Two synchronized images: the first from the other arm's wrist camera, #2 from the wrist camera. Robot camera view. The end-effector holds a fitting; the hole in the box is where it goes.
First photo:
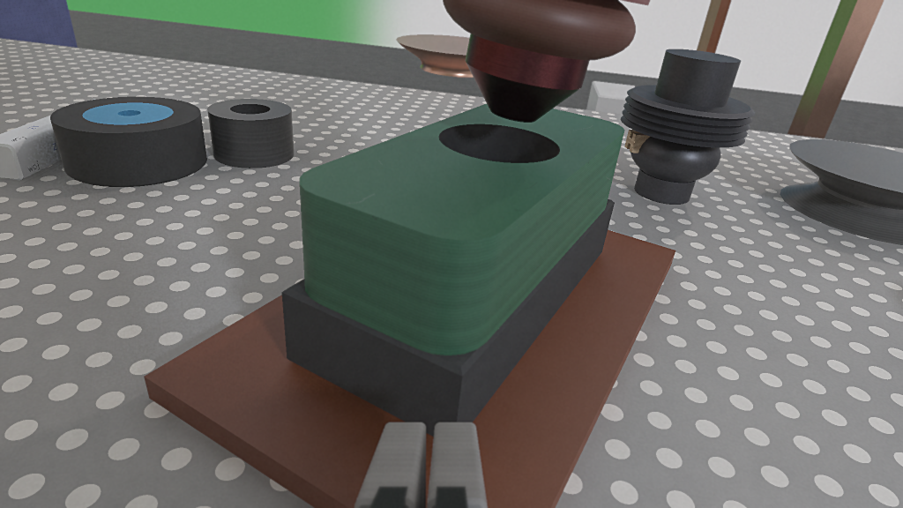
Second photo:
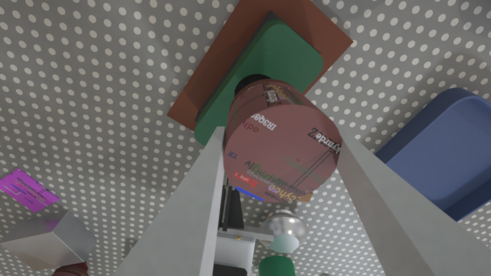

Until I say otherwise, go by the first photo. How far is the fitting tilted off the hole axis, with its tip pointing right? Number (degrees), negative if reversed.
-5.7
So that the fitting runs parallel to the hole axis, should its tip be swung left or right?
Right
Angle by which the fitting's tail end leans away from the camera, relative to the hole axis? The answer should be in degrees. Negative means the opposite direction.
1.1
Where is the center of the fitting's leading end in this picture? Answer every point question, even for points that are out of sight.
(513, 114)
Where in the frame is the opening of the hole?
(499, 141)
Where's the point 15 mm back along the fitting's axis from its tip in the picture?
(528, 52)
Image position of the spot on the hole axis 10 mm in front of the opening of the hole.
(504, 102)
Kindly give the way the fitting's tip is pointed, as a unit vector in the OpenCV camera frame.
[-0.19, 0.86, 0.47]
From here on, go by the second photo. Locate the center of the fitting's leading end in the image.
(261, 100)
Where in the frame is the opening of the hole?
(256, 96)
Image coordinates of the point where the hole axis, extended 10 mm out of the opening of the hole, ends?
(257, 102)
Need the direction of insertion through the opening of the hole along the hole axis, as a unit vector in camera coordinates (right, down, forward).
[0.01, -0.52, 0.85]
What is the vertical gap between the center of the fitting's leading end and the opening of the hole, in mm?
7.0
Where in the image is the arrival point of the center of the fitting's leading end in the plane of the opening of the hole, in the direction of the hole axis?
(260, 96)
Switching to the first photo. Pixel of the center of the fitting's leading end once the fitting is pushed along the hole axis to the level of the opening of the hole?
(509, 142)
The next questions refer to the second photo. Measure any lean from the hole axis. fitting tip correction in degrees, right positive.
5.8
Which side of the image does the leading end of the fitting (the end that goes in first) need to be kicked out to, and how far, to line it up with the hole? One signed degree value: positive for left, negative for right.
-5.8°
